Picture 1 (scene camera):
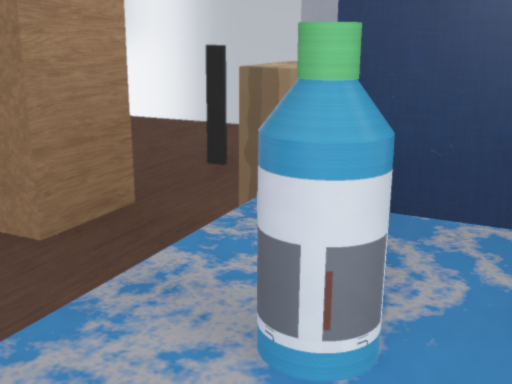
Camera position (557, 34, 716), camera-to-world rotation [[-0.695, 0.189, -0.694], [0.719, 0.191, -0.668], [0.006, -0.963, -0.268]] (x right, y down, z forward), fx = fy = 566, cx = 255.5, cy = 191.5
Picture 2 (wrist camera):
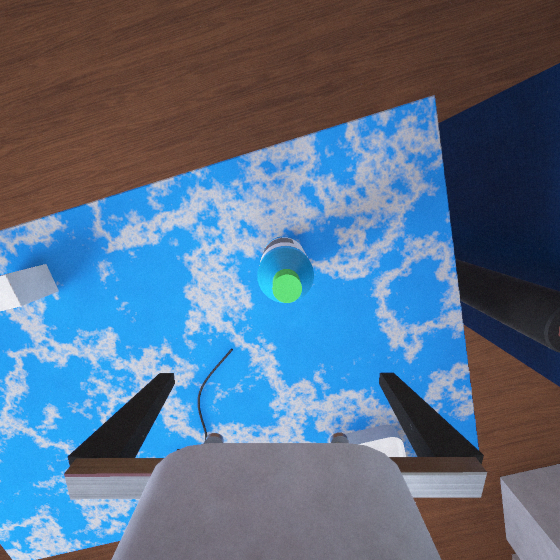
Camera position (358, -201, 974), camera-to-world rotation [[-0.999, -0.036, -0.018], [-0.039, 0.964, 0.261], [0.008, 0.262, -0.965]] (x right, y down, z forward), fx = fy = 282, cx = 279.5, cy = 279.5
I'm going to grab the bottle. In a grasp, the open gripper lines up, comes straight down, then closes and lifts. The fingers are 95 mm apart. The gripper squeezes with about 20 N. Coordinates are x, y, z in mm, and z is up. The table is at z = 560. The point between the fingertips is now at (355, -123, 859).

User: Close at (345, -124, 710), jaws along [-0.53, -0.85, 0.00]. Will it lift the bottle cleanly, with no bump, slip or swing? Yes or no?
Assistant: Yes
